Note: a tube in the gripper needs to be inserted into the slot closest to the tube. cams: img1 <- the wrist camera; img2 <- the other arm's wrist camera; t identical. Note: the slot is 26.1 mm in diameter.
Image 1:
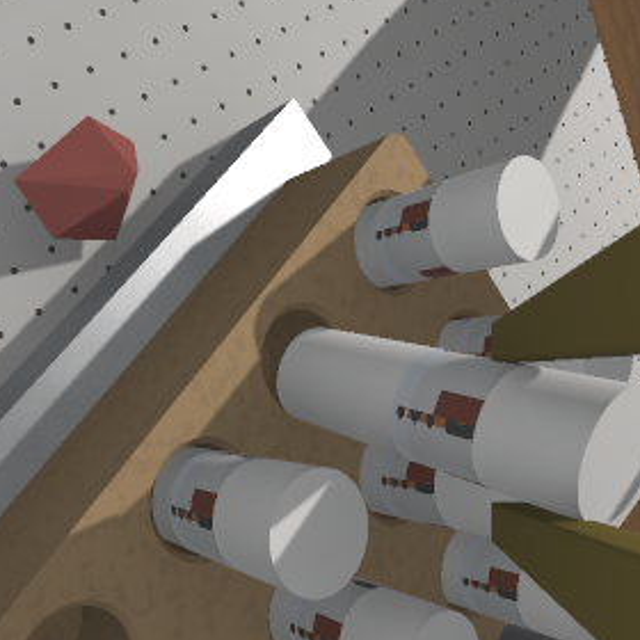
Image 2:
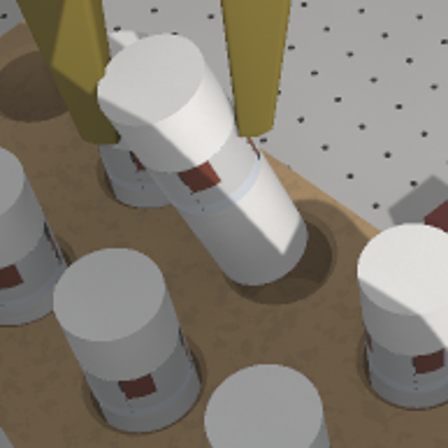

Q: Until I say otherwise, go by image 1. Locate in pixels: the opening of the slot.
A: (307, 359)

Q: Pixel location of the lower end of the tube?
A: (310, 373)

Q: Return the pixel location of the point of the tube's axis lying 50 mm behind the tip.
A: (509, 427)

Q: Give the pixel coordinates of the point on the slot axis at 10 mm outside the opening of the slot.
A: (336, 358)

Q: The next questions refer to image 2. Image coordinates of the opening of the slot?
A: (278, 255)

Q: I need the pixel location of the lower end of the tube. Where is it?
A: (263, 245)

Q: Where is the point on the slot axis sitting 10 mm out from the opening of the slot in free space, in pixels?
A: (273, 231)

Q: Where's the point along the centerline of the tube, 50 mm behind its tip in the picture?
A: (184, 128)

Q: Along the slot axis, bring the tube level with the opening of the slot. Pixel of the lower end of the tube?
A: (264, 251)

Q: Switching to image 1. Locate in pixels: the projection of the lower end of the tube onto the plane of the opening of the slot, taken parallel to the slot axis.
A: (303, 373)

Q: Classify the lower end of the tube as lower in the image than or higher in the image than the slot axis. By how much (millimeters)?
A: lower, 3.4 mm

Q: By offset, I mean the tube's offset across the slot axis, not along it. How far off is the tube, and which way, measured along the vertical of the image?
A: 3.4 mm toward the bottom

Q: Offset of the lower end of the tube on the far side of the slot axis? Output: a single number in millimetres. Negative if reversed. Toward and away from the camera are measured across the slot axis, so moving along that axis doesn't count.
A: -1.6

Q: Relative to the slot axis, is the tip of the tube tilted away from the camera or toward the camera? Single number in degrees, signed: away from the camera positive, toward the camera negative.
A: -2

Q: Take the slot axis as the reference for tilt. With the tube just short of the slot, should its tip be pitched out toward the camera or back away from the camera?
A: Back away from the camera

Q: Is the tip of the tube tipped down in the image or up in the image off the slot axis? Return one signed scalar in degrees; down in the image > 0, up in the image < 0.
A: -13

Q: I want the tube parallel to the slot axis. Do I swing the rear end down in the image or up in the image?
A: up

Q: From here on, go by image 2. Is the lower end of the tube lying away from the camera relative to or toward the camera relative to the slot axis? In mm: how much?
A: away, 2.0 mm

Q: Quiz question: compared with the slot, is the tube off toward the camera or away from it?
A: Away from it
